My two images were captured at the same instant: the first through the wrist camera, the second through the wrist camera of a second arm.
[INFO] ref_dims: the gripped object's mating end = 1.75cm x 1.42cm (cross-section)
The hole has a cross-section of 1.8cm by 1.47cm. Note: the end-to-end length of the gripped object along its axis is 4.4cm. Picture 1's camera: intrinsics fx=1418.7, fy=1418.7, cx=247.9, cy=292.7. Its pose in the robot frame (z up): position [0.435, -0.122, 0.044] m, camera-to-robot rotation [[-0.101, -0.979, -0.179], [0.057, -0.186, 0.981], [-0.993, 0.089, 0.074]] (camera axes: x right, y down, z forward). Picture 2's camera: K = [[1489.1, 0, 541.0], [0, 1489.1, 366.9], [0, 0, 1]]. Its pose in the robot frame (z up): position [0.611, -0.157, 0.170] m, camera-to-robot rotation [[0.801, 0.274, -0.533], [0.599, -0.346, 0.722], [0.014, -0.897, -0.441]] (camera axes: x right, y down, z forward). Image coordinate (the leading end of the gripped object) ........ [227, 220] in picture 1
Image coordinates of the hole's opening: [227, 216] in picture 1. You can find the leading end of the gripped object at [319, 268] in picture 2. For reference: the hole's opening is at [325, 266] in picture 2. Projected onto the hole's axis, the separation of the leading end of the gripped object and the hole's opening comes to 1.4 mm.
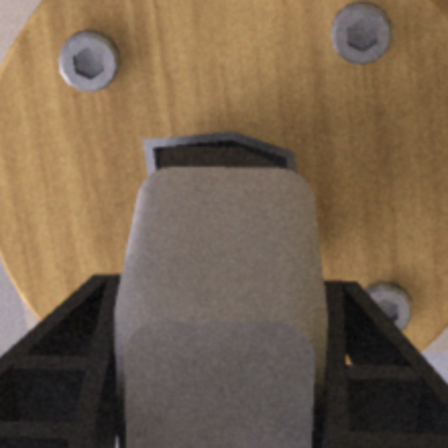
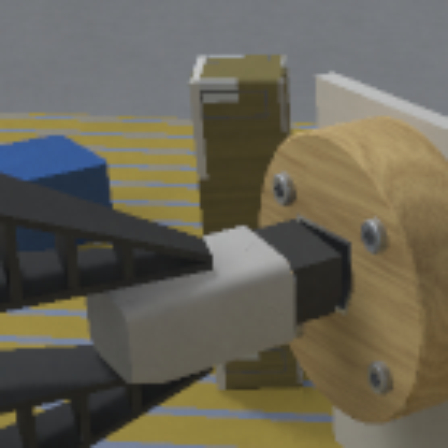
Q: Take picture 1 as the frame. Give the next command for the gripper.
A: Turn the gripped object 7° counterclockwise, as seen from its tail end. Then push it straight in.
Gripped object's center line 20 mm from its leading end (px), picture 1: [224, 296]
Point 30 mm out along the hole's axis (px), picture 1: [213, 332]
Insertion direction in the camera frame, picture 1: [0.03, -0.41, 0.91]
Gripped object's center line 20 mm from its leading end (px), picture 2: [228, 295]
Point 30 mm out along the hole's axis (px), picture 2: [187, 303]
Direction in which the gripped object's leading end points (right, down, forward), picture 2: [0.78, -0.29, 0.55]
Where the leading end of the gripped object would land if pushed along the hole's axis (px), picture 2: [325, 266]
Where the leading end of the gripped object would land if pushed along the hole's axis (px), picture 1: [227, 216]
